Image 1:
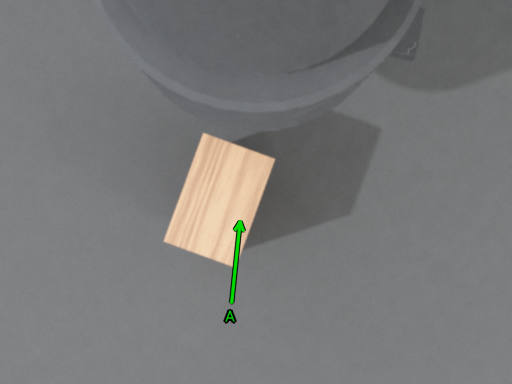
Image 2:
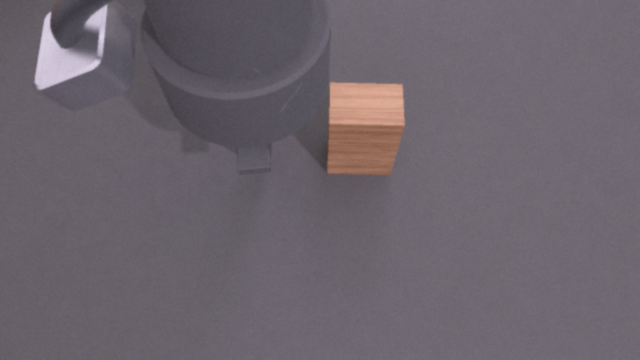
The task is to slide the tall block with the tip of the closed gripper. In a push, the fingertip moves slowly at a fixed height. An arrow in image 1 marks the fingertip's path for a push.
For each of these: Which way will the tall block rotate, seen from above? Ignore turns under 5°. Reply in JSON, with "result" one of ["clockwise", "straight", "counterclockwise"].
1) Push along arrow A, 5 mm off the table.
{"result": "counterclockwise"}
